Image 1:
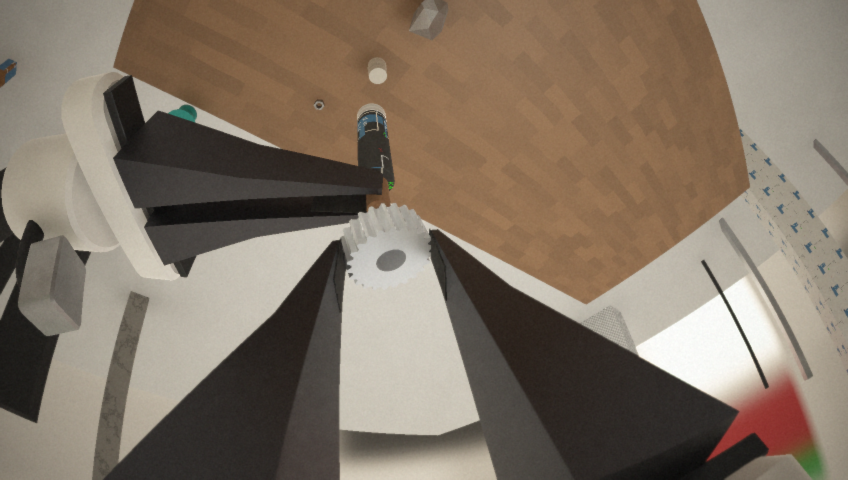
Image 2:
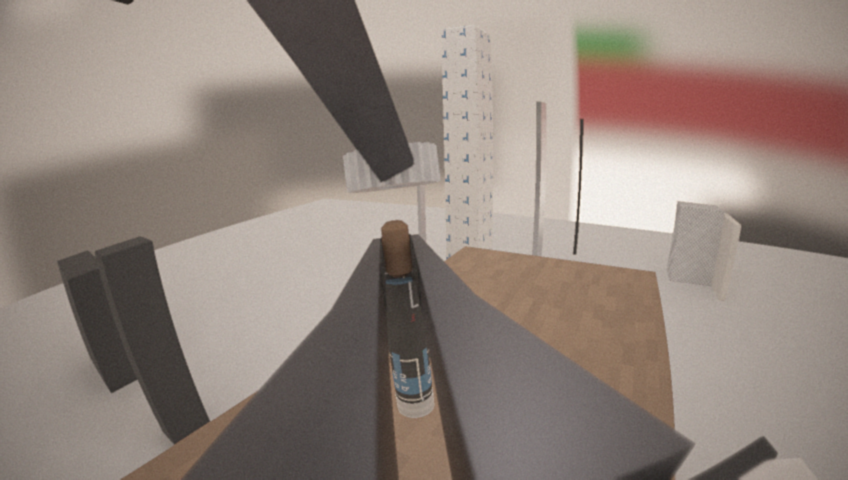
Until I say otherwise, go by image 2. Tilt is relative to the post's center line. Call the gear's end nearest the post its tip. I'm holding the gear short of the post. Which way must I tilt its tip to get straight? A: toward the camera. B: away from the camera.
B
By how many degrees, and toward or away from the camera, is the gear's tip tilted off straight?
11.6 degrees, toward the camera.
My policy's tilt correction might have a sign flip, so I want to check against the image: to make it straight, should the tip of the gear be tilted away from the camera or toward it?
The tip should be tilted away from the camera.
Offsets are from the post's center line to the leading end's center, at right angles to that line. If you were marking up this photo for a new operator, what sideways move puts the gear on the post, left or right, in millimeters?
Left, 1 mm
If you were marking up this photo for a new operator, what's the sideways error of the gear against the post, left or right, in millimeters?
Right, 1 mm
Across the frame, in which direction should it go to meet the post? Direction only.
left
